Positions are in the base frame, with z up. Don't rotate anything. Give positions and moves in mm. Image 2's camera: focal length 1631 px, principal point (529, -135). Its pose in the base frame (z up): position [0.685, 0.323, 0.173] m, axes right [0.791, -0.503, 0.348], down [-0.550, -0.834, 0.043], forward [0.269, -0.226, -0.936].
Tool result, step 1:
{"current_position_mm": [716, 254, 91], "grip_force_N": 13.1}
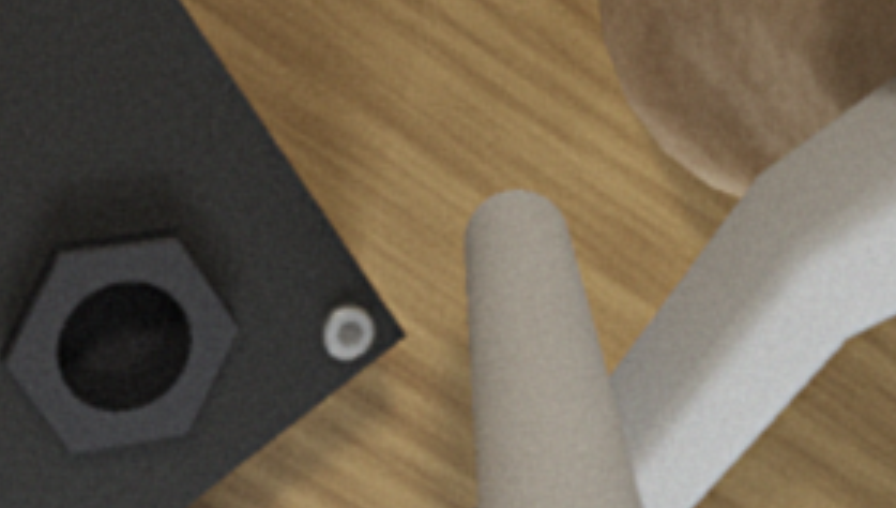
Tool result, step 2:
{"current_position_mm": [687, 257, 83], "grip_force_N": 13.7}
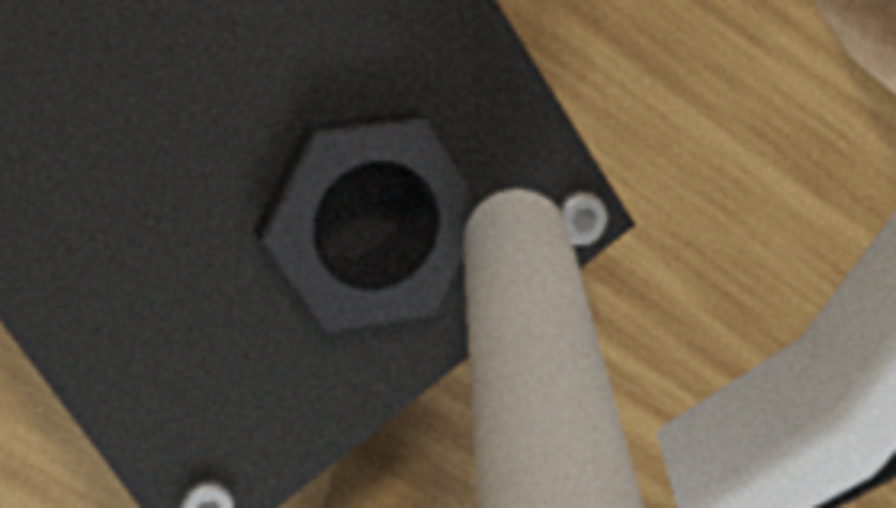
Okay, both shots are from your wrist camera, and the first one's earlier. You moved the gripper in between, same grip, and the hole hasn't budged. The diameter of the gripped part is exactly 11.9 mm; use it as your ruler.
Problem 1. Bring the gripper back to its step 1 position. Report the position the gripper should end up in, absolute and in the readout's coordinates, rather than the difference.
[716, 254, 91]
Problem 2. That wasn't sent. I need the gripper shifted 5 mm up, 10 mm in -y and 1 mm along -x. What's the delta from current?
[-1, -10, 5]
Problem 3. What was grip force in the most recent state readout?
13.7 N
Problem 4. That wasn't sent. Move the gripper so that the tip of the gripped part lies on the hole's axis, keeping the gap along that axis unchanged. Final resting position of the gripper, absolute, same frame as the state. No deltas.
[675, 268, 83]
